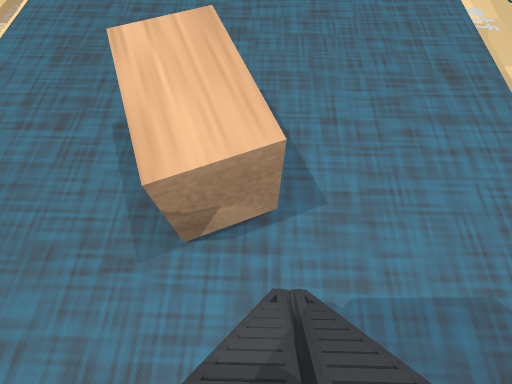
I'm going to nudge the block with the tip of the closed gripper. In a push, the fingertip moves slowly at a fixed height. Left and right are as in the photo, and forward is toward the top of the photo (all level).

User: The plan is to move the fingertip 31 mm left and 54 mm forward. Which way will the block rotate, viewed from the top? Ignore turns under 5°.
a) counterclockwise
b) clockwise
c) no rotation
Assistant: c
